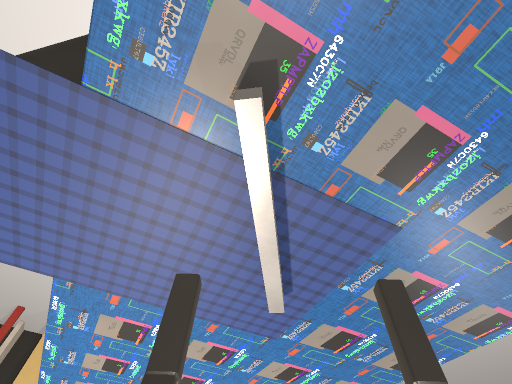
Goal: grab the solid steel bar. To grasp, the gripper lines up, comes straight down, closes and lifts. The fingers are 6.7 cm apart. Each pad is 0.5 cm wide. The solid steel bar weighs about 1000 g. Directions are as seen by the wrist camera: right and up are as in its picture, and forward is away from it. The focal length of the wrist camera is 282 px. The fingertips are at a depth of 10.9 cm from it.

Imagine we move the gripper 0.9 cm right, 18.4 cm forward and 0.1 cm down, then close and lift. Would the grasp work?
Yes

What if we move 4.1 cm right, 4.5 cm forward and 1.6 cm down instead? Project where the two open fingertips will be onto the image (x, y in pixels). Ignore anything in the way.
(292, 283) and (415, 287)

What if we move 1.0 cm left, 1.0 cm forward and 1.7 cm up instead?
(181, 233) and (340, 237)

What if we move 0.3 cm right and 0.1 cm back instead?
(208, 279) and (383, 285)

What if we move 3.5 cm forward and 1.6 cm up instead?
(214, 227) and (345, 230)
